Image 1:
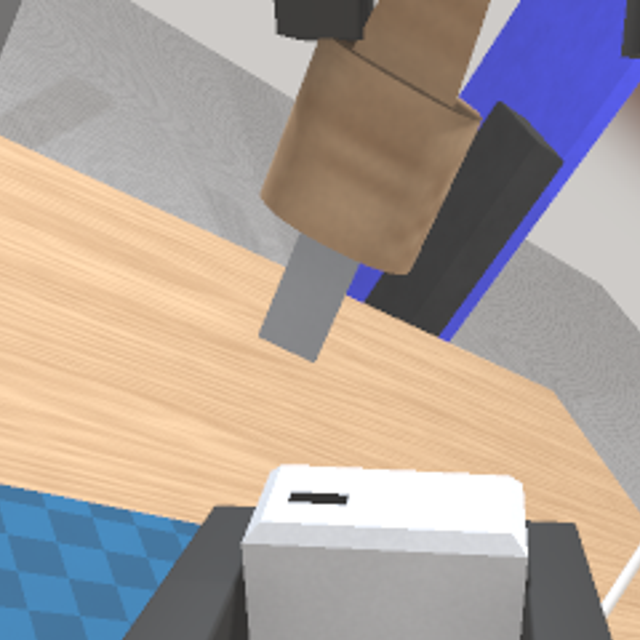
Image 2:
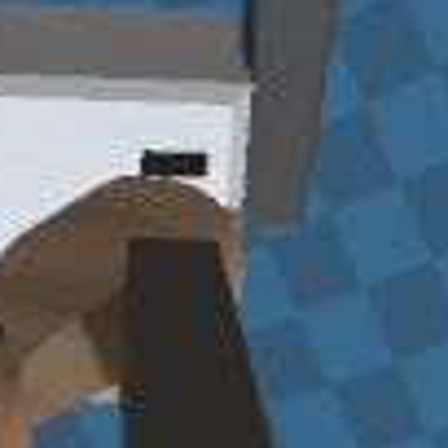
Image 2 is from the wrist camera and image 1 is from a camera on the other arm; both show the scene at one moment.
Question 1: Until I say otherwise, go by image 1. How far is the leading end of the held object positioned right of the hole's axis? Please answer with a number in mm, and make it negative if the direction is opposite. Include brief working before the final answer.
Tip at [287, 346], hole at [318, 498]
Gap along the axis ≈ 17.1 mm
Pushed straight in, it lands at [295, 498]
Its miss has a component of 23.6 px left
Scale that way ≈ 9.08 px/mm
Offset = 23.6 / 9.08 = 2.6 mm
Answer: -2.6
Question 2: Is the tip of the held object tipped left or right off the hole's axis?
Left
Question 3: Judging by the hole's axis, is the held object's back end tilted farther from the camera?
No
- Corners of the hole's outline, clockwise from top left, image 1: [291, 491], [349, 494], [346, 505], [287, 502]
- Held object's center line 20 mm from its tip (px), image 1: [369, 156]
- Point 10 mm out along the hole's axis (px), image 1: [315, 413]
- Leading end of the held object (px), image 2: [211, 217]
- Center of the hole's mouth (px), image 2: [174, 164]
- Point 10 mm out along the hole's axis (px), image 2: [178, 194]
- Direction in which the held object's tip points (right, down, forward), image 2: [0.44, -0.40, 0.81]
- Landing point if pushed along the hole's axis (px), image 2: [200, 163]
